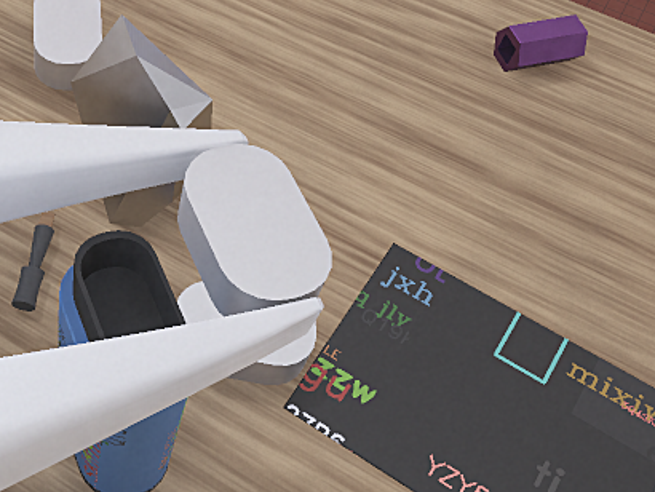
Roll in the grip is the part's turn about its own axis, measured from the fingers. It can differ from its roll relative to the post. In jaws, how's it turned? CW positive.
-1.9°
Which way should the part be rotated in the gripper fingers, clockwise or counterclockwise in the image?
Clockwise
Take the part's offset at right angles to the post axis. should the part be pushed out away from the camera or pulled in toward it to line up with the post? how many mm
pulled in toward the camera, 21.4 mm
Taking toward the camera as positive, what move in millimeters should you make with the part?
21.4 mm
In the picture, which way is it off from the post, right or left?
right
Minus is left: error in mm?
27.7 mm
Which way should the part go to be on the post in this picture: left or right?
left
